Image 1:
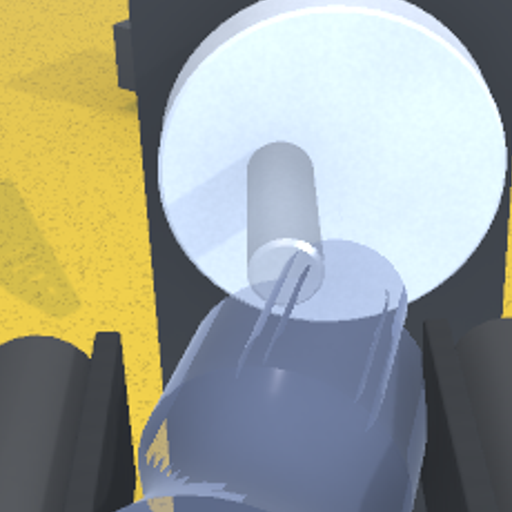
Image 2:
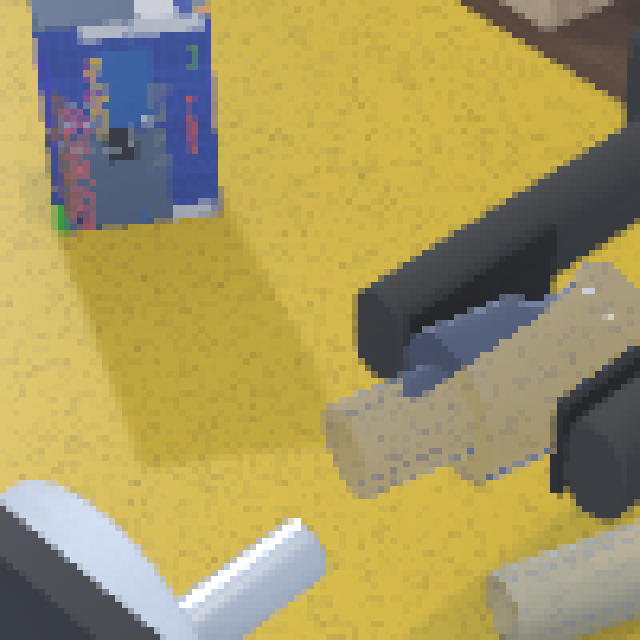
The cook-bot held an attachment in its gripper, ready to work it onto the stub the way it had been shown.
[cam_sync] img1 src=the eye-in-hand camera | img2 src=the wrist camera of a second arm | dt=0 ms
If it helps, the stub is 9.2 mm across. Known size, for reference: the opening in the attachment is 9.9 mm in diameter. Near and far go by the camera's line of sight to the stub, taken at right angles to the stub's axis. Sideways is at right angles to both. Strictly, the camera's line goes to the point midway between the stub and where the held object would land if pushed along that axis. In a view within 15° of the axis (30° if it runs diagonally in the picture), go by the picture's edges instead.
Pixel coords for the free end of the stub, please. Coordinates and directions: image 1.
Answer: (286, 275)
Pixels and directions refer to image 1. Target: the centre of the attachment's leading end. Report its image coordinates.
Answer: (342, 296)
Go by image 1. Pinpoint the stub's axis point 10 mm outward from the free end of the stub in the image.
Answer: (288, 321)
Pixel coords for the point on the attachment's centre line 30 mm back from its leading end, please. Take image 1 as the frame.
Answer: (277, 472)
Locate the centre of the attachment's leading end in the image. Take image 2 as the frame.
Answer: (346, 452)
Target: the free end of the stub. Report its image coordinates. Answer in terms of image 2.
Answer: (307, 547)
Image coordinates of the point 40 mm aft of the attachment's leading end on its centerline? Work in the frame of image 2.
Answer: (577, 353)
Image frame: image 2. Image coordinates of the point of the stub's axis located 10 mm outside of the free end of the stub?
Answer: (358, 509)
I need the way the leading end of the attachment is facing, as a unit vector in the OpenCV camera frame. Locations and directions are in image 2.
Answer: [-0.87, 0.31, -0.39]
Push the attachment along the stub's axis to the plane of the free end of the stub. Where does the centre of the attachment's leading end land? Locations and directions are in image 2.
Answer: (278, 500)
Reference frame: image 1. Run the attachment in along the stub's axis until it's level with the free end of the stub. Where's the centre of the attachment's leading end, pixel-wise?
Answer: (334, 236)
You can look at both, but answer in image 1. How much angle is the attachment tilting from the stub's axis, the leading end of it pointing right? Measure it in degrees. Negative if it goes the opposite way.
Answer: 14
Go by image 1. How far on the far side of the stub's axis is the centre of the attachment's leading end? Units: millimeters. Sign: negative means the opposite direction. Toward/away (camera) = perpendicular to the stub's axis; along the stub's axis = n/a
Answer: -5
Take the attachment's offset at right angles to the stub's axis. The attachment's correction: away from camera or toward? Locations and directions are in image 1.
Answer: Away from the camera.
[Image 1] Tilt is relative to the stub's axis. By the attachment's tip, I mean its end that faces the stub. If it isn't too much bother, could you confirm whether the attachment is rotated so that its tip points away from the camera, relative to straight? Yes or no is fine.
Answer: Yes
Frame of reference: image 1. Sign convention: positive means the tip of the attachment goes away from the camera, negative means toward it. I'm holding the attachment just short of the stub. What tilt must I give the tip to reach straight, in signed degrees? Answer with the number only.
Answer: -2
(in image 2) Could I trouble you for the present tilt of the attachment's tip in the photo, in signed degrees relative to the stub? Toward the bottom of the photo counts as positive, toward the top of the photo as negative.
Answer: -11°
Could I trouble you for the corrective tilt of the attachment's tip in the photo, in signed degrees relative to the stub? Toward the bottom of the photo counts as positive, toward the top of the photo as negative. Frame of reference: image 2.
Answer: +11°
